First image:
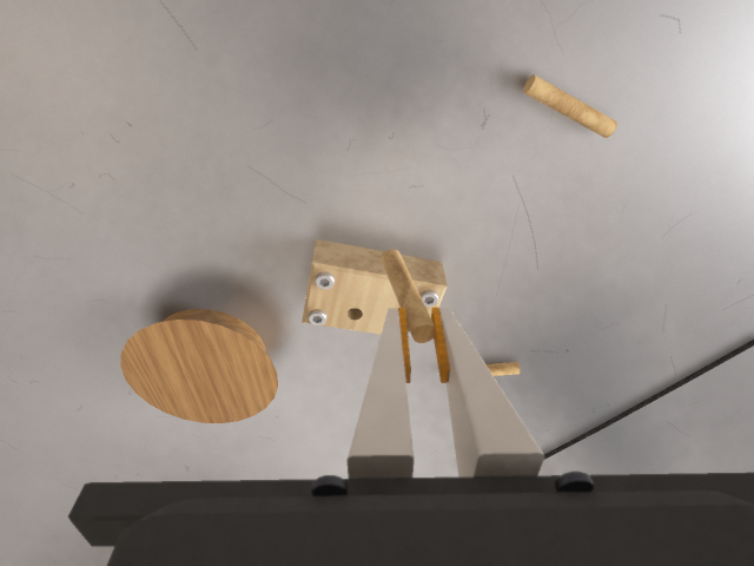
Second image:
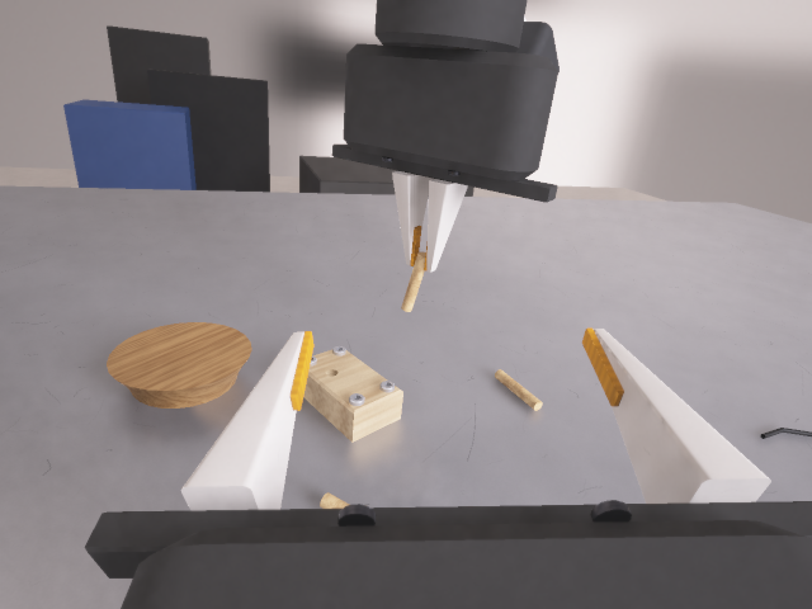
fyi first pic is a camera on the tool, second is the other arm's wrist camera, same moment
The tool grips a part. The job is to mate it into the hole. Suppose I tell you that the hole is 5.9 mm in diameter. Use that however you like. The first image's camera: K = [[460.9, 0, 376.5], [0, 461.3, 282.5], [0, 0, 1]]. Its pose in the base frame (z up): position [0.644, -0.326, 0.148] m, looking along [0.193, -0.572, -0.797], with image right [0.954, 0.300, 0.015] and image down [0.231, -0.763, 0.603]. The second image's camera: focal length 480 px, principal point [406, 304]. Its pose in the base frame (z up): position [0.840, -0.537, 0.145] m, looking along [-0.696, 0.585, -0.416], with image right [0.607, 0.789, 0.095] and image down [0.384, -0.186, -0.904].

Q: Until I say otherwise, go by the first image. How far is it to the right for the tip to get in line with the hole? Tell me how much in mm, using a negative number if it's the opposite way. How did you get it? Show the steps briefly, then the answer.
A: Tip at [390, 257], hole at [354, 314]
Gap along the axis ≈ 24.1 mm
Pushed straight in, it lands at [387, 215]
Its miss has a component of 33.5 px to the right
Scale that way ≈ 2.87 px/mm
Offset = 33.5 / 2.87 = 11.7 mm
Final answer: -11.7
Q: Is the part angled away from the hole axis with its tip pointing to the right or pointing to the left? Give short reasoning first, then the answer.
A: Tip at [390, 257]
30 mm back along its center line: [422, 328]
If it were straight, that would be at [396, 331]
The difference has a component of 26.4 px to the right
At about 4.38 px/mm, that's 26.4 / 4.38 = 6.0 mm
Its rear end leans asin(6.0 / 30) = 12° that way, so its tip points to the left
Final answer: left
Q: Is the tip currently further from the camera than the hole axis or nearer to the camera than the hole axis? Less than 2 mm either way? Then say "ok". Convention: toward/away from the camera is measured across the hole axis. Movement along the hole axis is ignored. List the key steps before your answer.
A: The first image: tip at [390, 257], hole at [354, 314]
The second image: tip at [406, 308], hole at [331, 372]
Let g be the gap along the axis, d the offset away from the first image's camera, and s the offset to the right in the first image
s ≈ 11.7 mm
In the first image it looks -16.0 mm out along the axis: 0.66 g + 0.75 d - 0.04 s = -16.0
In the second image it looks 32.8 mm out along the axis: 0.84 g - 0.41 d - 0.37 s = 32.8
Solving: g = 23.8 mm, d = -41.7 mm
Final answer: nearer
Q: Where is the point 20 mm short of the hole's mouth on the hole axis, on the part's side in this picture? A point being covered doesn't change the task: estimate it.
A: [353, 352]
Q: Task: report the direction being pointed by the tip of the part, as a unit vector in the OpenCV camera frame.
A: [-0.22, -0.59, 0.78]
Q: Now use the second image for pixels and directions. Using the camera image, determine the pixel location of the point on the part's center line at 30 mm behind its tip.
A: [422, 257]
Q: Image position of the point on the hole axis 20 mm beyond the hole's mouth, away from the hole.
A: [333, 335]
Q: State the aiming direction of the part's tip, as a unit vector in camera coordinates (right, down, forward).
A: [-0.26, 0.82, 0.50]
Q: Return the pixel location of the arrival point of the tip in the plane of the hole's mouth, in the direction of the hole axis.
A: [402, 349]
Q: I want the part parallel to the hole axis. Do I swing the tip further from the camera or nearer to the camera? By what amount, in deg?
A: nearer, 7 degrees
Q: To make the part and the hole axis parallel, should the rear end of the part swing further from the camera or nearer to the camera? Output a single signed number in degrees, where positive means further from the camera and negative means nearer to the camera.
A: +7
